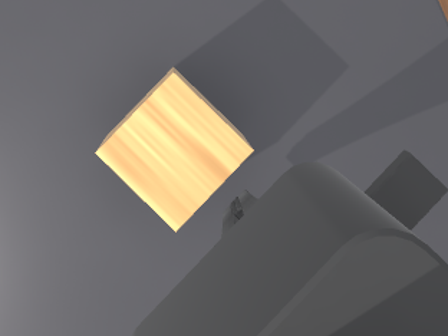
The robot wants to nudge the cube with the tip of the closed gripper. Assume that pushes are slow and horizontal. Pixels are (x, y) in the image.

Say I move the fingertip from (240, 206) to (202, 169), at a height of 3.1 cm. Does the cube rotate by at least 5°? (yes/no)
no
